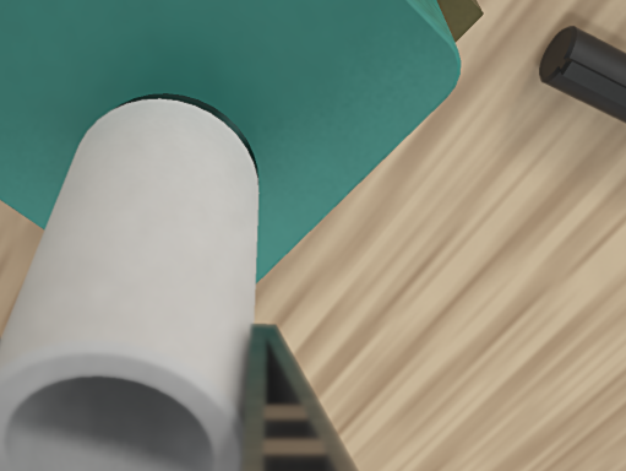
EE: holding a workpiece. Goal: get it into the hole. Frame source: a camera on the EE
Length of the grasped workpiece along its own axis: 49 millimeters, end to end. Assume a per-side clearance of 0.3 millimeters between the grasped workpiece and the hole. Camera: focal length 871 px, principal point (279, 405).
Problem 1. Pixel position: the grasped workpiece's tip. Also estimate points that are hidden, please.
(165, 190)

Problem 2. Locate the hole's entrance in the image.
(171, 179)

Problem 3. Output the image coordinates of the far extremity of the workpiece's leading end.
(150, 267)

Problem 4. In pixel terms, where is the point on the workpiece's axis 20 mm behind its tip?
(148, 274)

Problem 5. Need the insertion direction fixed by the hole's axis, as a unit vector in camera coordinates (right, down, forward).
[0.00, -0.66, 0.75]

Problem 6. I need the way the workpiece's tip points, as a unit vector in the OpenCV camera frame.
[0.00, -0.66, 0.75]

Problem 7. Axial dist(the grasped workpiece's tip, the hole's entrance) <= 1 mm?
no

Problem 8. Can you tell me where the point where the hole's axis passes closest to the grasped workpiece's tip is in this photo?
(164, 215)

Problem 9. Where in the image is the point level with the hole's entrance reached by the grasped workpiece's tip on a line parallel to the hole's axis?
(173, 156)

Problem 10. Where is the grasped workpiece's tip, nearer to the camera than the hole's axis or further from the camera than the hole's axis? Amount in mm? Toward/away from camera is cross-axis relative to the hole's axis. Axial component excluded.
nearer, 3.6 mm

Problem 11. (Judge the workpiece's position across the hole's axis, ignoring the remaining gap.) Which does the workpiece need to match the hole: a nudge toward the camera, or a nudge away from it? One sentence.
It needs a nudge away from the camera.

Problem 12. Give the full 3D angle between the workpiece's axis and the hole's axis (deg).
0.0°
